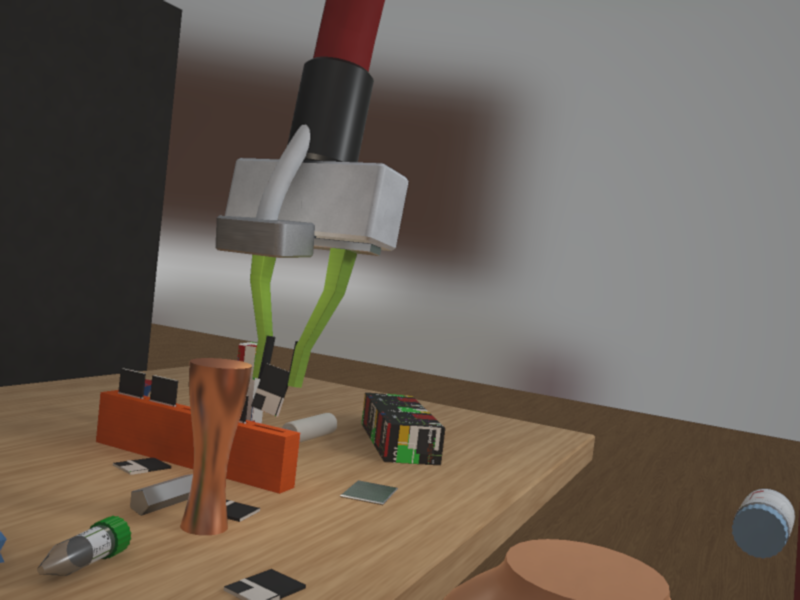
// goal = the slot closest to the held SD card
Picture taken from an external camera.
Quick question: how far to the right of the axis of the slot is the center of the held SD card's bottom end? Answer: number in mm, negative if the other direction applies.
-4

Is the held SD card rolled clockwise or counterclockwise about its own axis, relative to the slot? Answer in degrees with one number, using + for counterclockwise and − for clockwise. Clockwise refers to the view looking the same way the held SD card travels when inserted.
-6

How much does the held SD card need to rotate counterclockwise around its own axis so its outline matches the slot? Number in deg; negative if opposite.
6

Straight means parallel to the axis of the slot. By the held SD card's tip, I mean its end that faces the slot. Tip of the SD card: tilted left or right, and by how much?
Left by 13°

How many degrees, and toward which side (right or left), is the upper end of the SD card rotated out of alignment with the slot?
13° to the right

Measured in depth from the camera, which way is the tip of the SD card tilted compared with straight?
Toward the camera

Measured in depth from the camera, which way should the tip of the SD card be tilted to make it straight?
Away from the camera

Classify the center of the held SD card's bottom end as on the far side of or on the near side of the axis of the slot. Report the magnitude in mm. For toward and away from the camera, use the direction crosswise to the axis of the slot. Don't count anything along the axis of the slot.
Hard to tell from this view: probably between 1 mm to the near side and 12 mm to the far side. A closer look or another angle would help.
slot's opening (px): [268, 428]
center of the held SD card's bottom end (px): [264, 411]
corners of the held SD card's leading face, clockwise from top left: [250, 406], [252, 406], [277, 416], [275, 416]
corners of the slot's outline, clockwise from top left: [251, 425], [255, 424], [285, 431], [282, 432]
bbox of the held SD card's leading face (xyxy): [250, 406, 277, 416]
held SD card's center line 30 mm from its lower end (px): [278, 370]
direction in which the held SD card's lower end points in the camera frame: [-0.32, 0.94, -0.09]
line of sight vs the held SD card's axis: 84°
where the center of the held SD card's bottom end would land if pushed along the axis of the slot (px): [262, 427]
